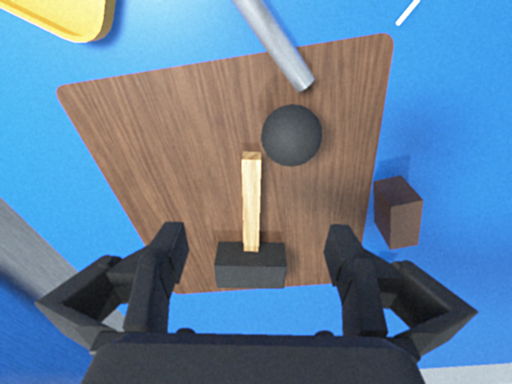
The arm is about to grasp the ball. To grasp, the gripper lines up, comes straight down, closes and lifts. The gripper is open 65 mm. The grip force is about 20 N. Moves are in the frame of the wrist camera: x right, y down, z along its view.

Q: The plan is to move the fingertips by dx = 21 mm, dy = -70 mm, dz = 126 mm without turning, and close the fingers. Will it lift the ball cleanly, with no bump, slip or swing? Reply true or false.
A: false

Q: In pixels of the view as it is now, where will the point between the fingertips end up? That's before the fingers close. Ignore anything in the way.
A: [277, 143]

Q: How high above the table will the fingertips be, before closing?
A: 50 mm

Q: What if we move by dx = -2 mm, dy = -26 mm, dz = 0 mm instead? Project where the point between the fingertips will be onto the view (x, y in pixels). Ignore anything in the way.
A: [251, 182]

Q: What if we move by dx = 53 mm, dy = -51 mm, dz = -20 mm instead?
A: [395, 113]

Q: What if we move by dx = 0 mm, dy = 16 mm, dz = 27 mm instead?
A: [256, 255]
